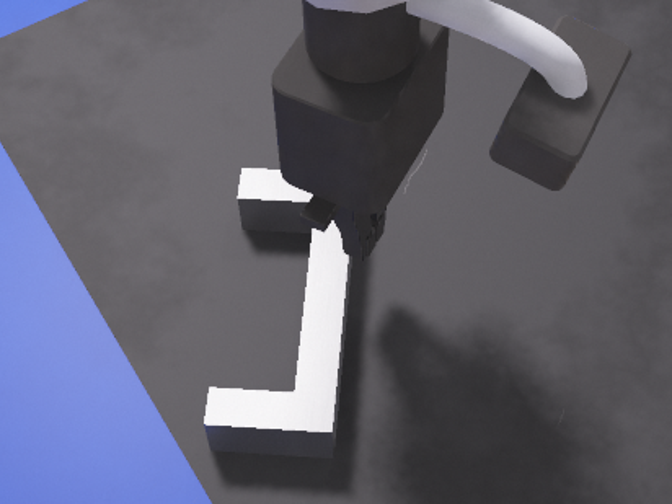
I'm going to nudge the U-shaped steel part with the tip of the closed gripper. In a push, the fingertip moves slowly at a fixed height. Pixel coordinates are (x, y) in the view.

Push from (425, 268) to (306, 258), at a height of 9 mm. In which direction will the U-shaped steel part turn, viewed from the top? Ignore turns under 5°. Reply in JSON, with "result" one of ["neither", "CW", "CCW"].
{"result": "CCW"}

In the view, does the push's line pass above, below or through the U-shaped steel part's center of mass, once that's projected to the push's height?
Above it

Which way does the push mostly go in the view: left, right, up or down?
left
